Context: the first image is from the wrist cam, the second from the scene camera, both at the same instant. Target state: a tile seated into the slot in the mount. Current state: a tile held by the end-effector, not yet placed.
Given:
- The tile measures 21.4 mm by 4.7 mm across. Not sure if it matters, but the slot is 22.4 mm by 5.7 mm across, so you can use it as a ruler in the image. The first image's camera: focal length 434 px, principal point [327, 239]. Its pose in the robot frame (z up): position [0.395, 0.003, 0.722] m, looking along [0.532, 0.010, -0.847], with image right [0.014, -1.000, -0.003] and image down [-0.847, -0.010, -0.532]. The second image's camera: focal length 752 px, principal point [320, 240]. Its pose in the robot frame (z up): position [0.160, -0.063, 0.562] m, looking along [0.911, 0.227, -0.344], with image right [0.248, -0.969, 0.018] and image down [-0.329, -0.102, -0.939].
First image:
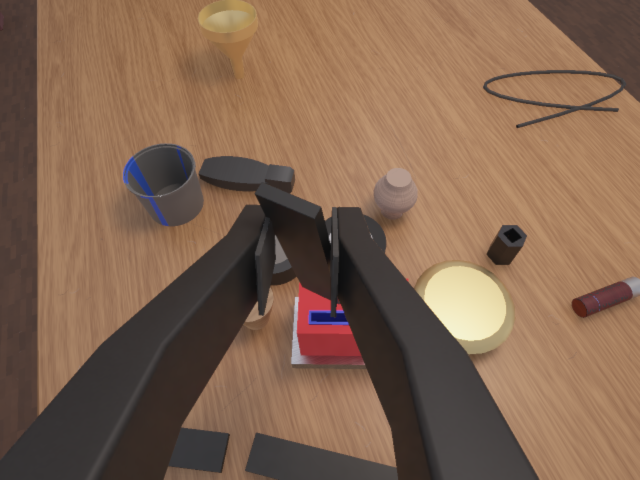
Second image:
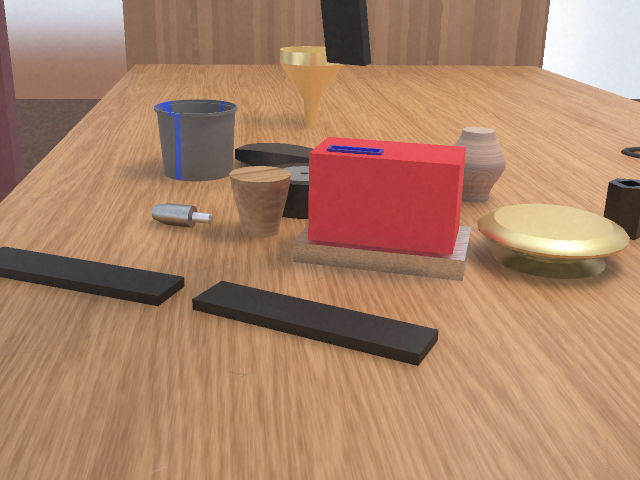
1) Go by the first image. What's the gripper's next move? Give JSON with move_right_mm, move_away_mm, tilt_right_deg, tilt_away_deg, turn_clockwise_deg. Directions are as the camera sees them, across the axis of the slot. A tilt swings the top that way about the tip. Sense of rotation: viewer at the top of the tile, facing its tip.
{"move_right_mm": 4.0, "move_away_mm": 1.8, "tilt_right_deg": 6, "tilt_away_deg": 8, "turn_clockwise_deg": -27}

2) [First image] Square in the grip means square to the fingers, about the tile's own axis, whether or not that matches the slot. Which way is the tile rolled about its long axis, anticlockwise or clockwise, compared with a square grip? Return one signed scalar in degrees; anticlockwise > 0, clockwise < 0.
-27
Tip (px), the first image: [322, 292]
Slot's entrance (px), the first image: [330, 317]
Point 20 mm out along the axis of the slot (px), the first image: [330, 303]
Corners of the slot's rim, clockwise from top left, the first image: [311, 312], [349, 313], [349, 322], [310, 321]
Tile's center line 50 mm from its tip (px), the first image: [308, 255]
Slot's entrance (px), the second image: [355, 148]
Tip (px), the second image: [348, 63]
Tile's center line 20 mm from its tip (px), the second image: [344, 16]
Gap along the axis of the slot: 38 mm
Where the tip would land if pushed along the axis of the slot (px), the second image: [346, 149]
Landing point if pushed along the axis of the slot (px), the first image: [323, 320]

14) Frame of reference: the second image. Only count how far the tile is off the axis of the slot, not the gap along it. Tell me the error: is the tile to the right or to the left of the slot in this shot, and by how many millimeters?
To the left, 4 millimeters

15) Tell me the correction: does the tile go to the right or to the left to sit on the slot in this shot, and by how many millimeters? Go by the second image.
To the right, 4 millimeters
